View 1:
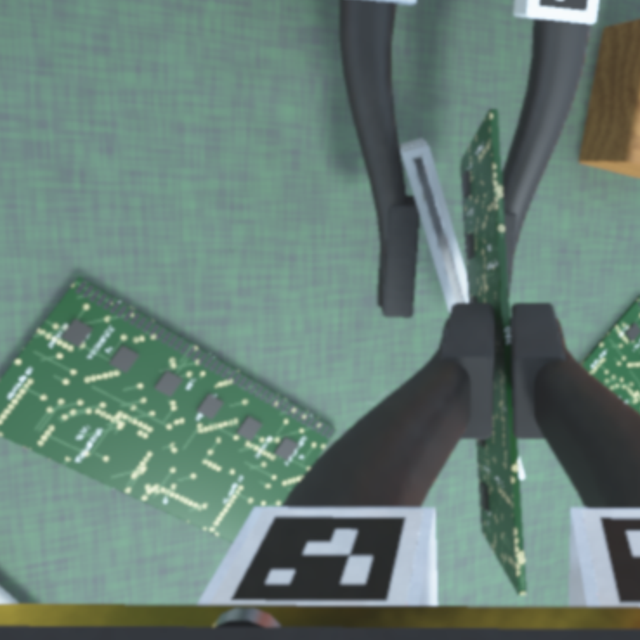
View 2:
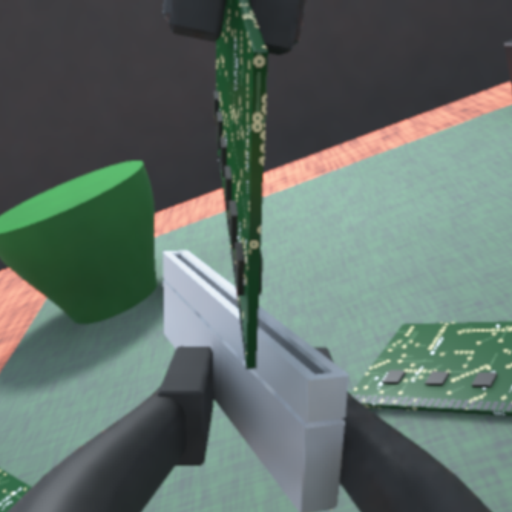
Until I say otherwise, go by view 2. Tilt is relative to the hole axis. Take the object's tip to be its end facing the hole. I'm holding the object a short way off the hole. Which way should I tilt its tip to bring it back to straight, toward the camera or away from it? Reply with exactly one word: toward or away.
toward
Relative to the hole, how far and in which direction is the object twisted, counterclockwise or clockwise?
It's twisted 14° clockwise.
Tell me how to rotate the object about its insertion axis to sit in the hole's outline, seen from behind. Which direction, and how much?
Counterclockwise, 14 degrees
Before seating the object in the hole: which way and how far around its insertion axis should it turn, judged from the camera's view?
counterclockwise 14°
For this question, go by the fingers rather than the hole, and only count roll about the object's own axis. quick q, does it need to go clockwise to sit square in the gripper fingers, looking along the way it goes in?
yes
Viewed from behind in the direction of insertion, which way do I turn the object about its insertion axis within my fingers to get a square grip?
Clockwise
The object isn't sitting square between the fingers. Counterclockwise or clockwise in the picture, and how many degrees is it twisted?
Counterclockwise, 3°
